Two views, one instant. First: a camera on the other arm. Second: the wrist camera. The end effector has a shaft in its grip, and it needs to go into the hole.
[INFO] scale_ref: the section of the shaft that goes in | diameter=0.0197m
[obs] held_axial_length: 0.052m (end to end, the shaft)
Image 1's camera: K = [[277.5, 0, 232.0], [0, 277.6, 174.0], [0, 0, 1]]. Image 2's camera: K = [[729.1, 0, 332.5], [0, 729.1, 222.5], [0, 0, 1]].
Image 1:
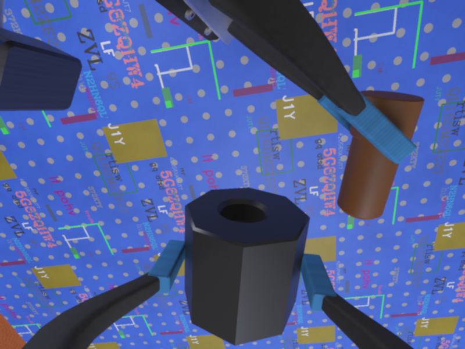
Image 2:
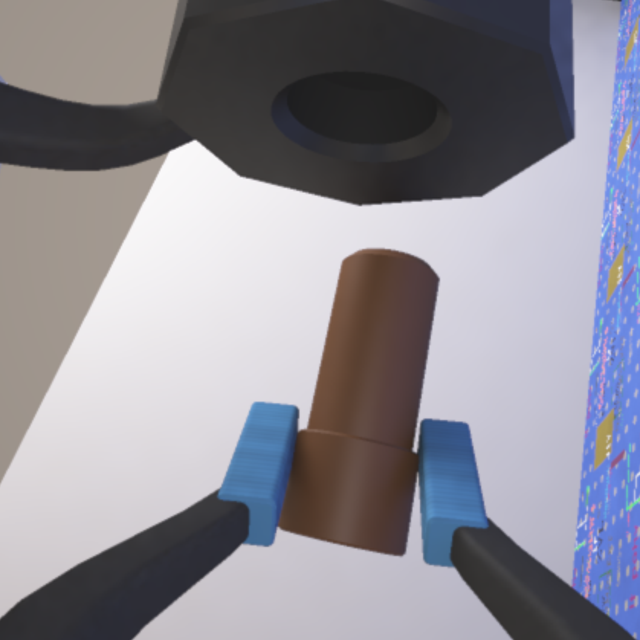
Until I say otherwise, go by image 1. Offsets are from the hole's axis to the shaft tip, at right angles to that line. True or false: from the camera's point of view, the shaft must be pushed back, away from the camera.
False
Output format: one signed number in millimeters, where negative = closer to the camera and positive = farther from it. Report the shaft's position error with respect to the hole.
17.8
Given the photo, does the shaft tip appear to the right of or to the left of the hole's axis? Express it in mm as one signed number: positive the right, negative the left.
50.1
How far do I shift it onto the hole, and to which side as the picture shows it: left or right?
50.1 mm to the left
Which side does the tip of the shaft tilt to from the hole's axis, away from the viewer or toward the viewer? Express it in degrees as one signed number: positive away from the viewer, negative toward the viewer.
6
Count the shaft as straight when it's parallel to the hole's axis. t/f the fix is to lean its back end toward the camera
false
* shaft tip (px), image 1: (358, 210)
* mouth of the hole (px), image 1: (243, 209)
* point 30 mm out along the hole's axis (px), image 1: (248, 144)
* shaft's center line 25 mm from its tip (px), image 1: (372, 160)
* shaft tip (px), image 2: (391, 263)
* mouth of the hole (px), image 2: (360, 122)
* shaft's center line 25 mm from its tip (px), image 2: (368, 388)
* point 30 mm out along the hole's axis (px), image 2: (338, 345)
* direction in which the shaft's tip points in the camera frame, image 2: [0.20, -0.91, 0.36]
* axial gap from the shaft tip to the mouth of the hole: 1.7 mm
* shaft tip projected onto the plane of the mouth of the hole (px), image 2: (392, 254)
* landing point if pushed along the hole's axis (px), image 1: (357, 213)
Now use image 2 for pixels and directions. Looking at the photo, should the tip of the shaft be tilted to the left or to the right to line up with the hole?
To the left.
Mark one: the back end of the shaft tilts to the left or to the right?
left
